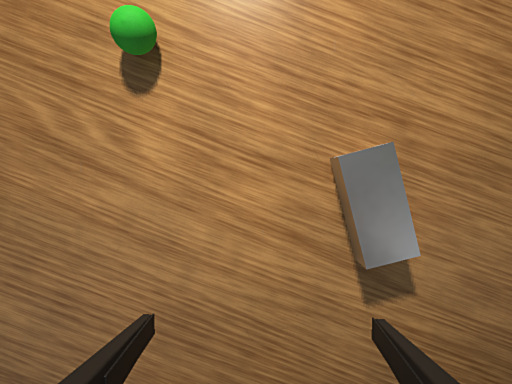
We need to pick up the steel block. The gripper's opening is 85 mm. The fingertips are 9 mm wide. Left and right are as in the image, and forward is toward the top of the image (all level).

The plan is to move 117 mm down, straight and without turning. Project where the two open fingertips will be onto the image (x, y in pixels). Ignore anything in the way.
(210, 246) and (316, 247)

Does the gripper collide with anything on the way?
No

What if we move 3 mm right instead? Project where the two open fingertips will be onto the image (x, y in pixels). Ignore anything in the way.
(162, 323) and (379, 328)

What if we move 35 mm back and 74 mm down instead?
(199, 315) and (327, 318)

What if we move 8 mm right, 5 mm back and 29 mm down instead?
(192, 302) and (364, 305)
